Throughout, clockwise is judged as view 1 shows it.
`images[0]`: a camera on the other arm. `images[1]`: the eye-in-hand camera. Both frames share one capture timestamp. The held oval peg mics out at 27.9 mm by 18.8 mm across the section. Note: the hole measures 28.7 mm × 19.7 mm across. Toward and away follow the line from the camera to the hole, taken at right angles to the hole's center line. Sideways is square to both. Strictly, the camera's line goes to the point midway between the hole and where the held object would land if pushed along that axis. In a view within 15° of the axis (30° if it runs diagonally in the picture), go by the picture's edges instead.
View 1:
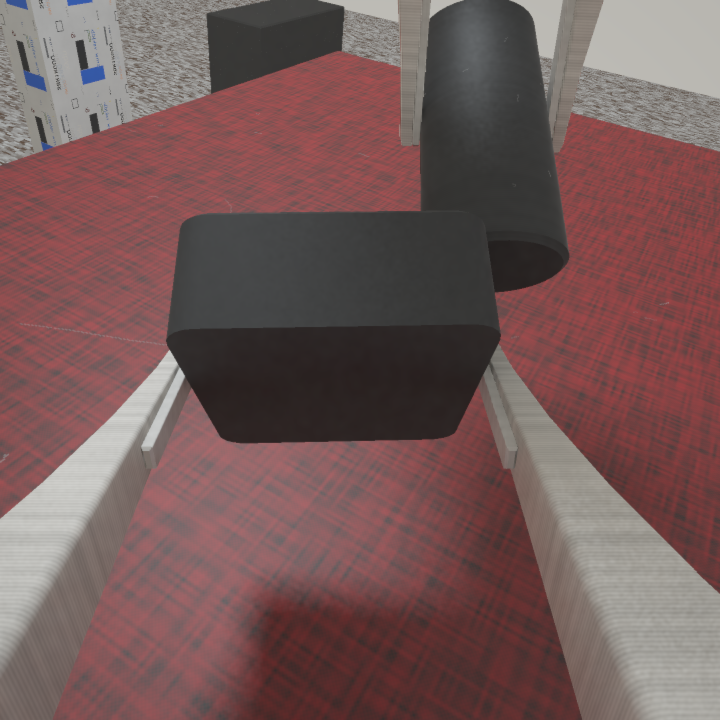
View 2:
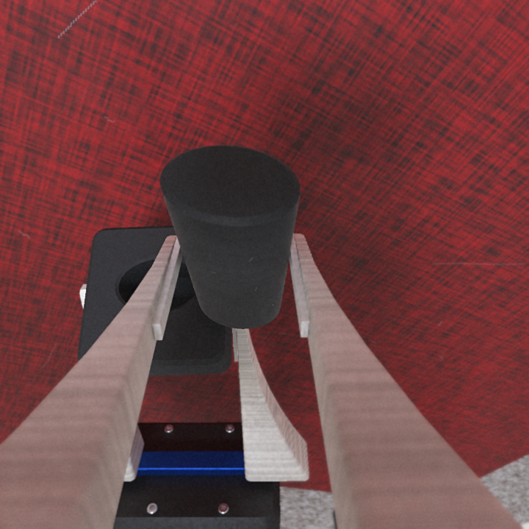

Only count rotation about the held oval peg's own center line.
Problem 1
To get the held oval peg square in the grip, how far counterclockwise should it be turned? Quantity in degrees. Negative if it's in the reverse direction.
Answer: -9
